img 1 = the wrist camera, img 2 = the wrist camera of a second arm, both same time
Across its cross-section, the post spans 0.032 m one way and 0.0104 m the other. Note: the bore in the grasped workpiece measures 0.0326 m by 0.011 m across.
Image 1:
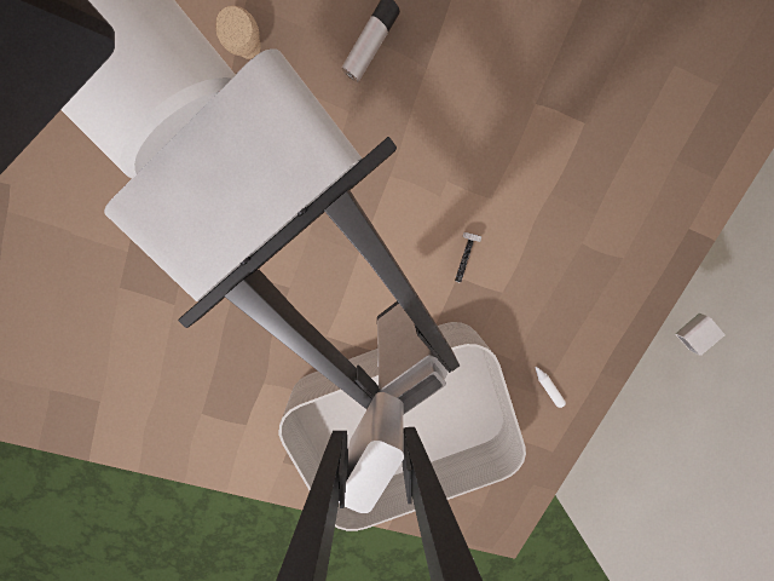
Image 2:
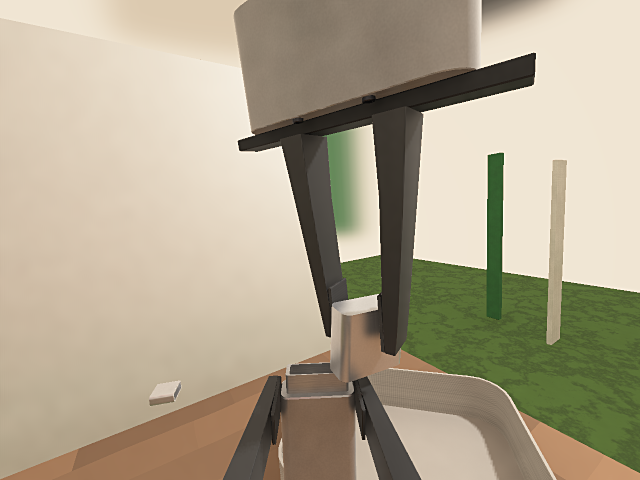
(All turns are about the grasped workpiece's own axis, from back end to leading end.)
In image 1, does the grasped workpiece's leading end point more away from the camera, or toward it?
away
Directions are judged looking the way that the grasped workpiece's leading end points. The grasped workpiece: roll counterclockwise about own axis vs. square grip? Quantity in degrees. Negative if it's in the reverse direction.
-27
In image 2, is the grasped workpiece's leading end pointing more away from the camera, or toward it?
away
